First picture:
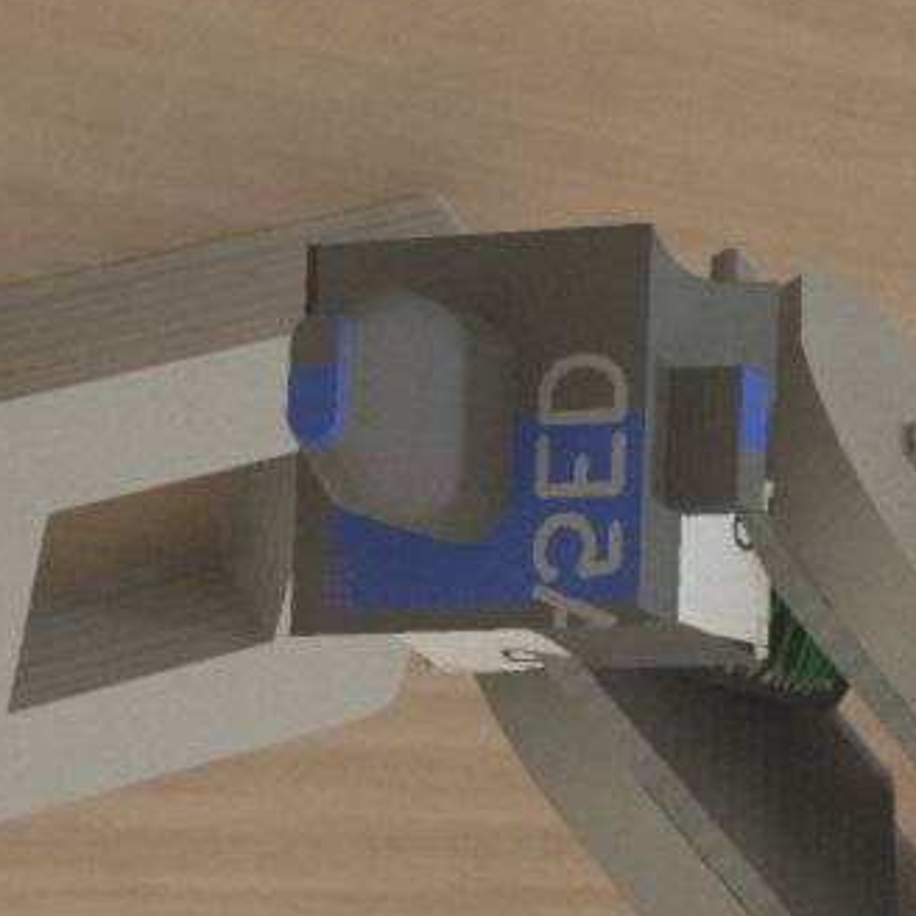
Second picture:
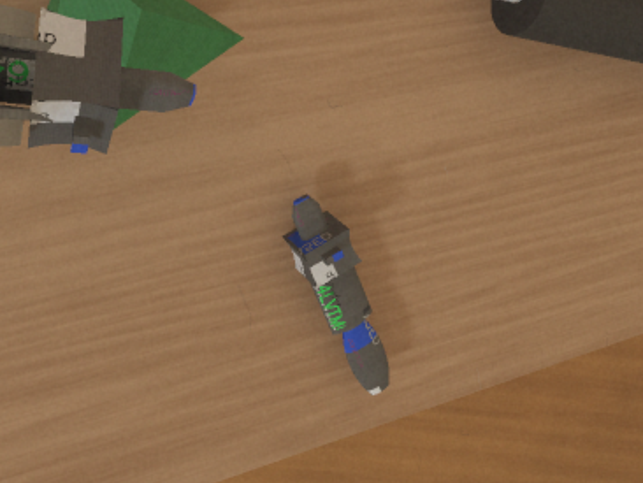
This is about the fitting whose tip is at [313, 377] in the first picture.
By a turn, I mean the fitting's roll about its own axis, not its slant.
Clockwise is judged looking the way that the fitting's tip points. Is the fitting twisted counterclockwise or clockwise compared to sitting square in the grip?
Counterclockwise

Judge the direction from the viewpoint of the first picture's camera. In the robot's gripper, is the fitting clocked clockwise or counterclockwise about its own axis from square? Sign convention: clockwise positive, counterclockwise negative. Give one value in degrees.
29.0
